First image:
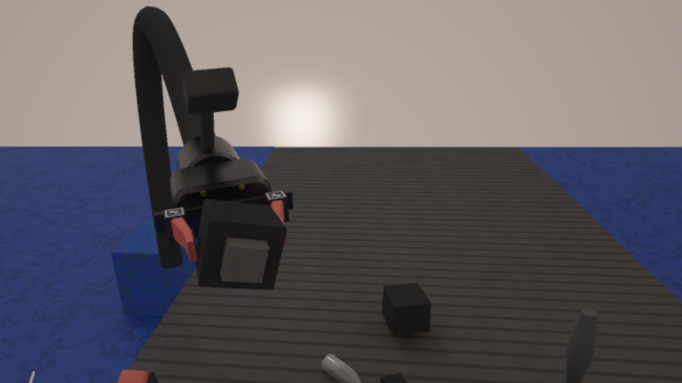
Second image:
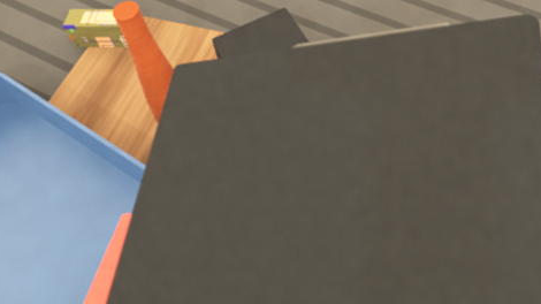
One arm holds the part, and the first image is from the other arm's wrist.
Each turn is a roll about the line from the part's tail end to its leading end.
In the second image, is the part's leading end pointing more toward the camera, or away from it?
Away
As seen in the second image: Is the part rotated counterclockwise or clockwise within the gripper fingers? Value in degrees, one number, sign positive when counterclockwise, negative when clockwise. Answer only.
17
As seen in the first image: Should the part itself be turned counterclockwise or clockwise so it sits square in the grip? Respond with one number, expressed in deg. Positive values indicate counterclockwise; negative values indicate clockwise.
17
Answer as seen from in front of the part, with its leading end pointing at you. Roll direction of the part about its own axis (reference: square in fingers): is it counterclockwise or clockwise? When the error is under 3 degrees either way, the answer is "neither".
Clockwise
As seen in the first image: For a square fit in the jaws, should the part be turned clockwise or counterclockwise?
Counterclockwise
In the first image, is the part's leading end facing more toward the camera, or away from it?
Toward
